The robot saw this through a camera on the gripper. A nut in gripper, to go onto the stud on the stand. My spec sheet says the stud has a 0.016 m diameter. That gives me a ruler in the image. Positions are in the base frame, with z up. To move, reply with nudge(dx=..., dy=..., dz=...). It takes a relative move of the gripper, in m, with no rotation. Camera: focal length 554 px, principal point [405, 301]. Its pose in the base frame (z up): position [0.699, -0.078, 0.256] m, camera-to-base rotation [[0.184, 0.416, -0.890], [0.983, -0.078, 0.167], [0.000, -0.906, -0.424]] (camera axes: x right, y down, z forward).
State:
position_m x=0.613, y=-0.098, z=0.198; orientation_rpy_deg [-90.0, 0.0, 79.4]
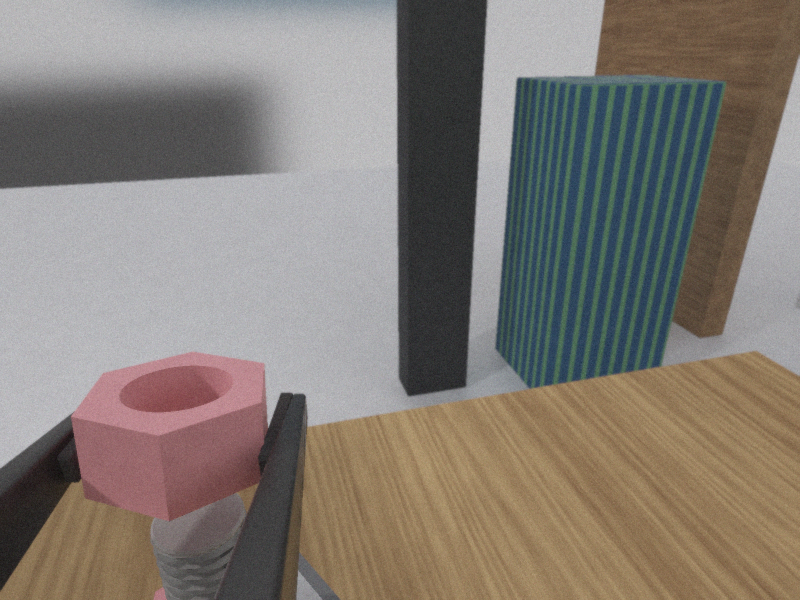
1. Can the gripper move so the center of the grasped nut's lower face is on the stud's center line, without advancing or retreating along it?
nudge(dx=0.000, dy=0.000, dz=0.000)
